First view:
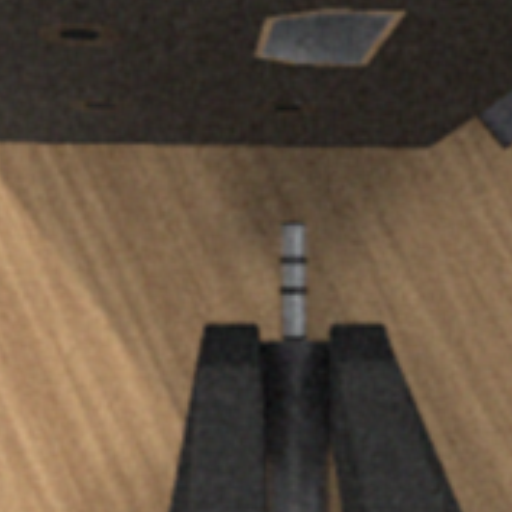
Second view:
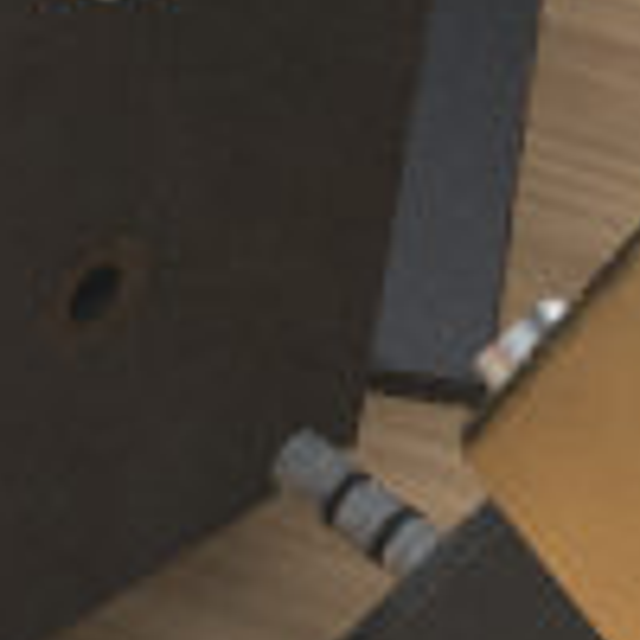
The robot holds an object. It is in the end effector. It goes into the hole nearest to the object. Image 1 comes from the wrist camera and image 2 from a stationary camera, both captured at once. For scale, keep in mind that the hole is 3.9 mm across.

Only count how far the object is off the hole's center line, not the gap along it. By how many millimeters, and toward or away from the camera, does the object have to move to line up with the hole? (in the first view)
2.1 mm toward the camera.
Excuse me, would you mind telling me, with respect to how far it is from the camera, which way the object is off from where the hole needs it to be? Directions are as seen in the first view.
Too far from the camera
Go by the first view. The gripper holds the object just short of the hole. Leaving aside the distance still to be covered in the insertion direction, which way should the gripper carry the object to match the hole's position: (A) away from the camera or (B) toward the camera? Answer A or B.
B
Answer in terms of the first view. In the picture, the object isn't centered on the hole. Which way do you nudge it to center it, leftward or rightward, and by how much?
Leftward, 0.8 mm
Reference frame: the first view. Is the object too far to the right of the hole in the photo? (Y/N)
Y
